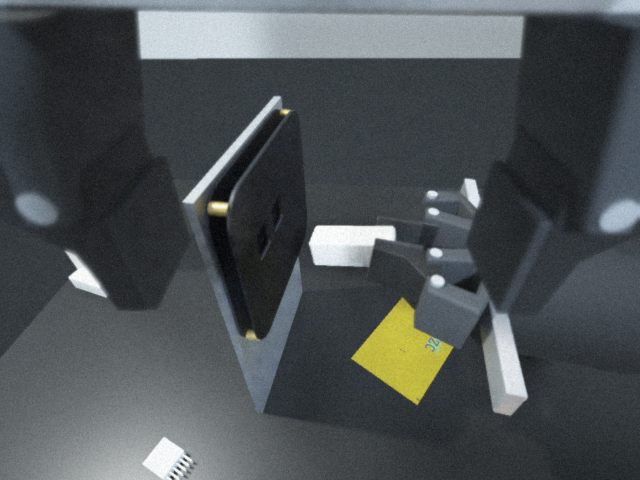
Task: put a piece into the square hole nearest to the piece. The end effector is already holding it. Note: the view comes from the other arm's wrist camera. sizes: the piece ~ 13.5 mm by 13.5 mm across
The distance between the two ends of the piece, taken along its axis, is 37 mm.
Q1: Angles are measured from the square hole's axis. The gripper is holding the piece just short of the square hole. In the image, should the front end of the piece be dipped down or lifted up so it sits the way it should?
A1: up
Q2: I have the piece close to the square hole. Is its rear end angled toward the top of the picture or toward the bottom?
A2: Top
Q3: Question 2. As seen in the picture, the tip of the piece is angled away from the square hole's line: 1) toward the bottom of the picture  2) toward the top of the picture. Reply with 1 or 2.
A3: 1
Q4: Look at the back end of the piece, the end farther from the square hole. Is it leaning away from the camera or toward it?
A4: Toward it
